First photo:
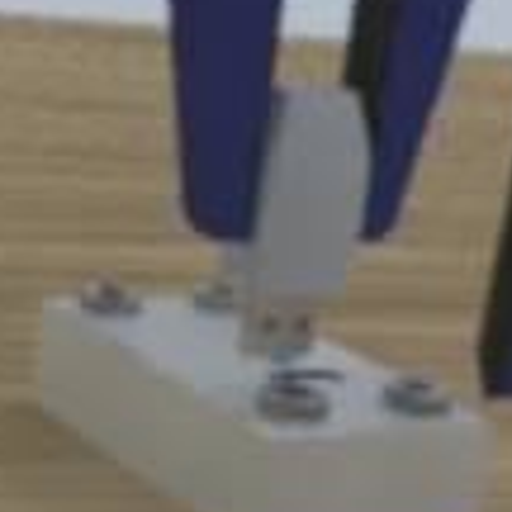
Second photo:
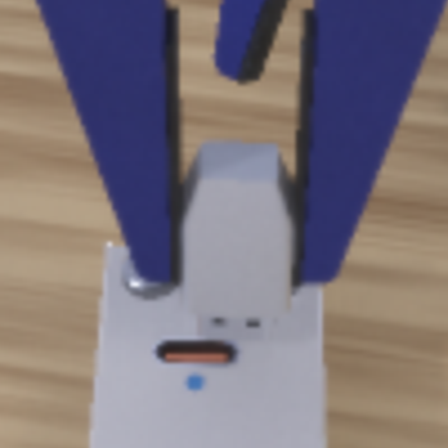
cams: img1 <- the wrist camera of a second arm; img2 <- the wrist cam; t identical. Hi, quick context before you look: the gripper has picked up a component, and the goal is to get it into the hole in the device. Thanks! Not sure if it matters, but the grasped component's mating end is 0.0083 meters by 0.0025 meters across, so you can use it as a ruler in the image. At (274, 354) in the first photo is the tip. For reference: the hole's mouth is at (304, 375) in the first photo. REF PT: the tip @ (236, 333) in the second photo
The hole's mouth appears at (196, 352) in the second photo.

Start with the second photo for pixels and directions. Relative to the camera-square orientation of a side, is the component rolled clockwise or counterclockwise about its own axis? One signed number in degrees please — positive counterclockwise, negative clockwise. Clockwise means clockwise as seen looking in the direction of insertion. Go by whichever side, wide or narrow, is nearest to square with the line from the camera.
0
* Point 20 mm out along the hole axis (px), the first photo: (333, 175)
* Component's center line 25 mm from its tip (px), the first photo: (309, 98)
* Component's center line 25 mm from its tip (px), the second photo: (238, 168)
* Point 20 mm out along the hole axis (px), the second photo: (194, 225)
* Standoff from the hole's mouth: 2.5 mm
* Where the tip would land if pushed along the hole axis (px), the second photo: (235, 348)
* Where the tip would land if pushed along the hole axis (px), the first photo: (271, 378)
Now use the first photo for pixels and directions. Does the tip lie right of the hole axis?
No
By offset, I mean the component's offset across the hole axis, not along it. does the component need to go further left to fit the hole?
no
